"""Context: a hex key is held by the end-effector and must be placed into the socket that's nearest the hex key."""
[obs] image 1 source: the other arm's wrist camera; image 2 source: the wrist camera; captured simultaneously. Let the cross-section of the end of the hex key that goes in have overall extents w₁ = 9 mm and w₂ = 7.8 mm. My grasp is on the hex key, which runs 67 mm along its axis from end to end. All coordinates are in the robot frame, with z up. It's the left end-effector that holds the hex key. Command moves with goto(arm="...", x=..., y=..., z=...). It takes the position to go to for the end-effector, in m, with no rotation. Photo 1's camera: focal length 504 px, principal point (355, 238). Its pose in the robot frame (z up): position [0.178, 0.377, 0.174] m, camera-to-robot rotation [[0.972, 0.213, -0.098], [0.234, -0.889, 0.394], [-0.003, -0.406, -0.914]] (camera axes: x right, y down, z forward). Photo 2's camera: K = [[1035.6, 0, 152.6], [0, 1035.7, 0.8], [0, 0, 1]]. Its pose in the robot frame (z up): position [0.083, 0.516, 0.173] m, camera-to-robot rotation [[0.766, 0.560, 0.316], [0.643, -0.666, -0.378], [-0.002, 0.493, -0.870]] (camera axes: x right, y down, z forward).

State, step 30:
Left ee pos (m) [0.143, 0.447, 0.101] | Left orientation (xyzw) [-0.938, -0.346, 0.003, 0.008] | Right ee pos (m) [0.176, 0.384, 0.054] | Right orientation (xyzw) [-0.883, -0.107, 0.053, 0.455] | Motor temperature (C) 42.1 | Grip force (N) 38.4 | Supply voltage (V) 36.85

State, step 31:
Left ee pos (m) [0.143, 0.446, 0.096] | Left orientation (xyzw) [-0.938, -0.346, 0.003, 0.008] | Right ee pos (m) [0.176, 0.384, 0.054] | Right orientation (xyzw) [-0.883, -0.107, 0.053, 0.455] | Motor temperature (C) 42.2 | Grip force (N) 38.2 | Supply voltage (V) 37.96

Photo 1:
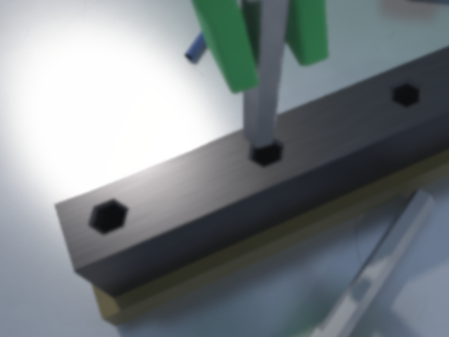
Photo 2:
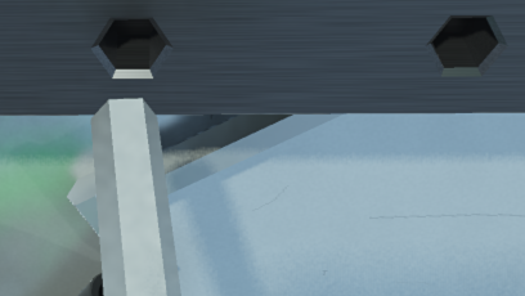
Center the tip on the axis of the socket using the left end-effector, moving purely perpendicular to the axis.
goto(arm="left", x=0.142, y=0.449, z=0.096)

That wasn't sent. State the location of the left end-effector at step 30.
[0.143, 0.447, 0.101]

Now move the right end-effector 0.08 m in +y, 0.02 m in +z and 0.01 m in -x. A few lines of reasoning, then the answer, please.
Now at [0.176, 0.384, 0.054]
Move by [-0.010, 0.080, 0.020]
x: 0.176 - 0.010 = 0.166
y: 0.384 + 0.080 = 0.464
z: 0.054 + 0.020 = 0.074
Answer: goto(arm="right", x=0.166, y=0.464, z=0.074)
